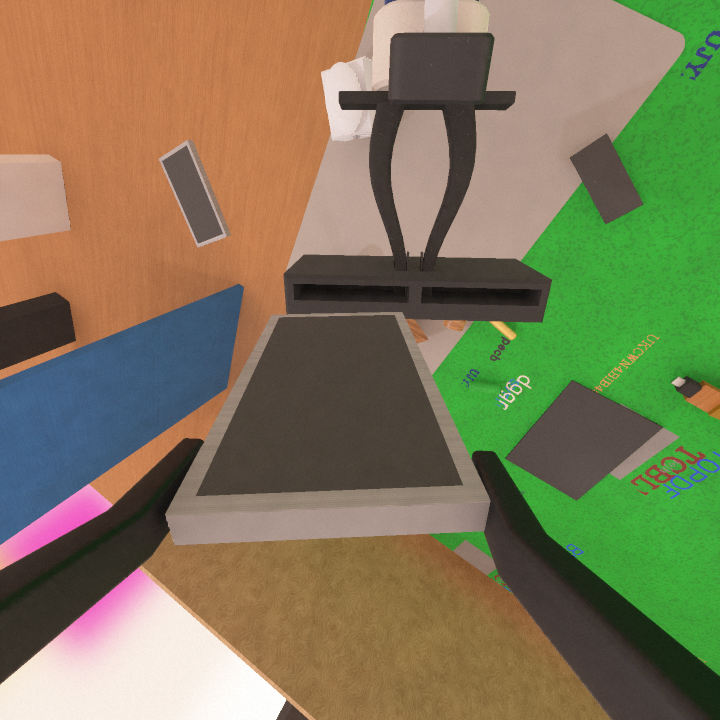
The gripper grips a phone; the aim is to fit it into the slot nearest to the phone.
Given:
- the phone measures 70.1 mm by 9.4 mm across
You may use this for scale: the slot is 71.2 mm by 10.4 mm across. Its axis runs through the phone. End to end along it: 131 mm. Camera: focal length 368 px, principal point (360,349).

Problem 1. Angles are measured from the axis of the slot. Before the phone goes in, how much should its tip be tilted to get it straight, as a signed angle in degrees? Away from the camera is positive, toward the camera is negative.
-2°

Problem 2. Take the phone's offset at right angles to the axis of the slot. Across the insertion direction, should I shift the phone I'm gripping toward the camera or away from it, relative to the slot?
I should shift it toward the camera.

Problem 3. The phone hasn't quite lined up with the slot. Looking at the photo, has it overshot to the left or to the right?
It has overshot to the left.

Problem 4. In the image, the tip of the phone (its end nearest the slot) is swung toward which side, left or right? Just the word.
left
